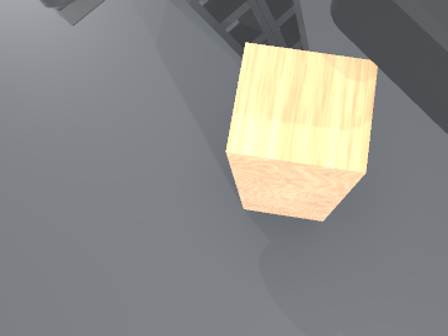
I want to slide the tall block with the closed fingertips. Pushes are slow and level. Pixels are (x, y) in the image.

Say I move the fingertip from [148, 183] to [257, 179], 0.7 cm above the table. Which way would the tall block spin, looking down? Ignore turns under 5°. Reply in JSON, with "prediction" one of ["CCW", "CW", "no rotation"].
{"prediction": "no rotation"}
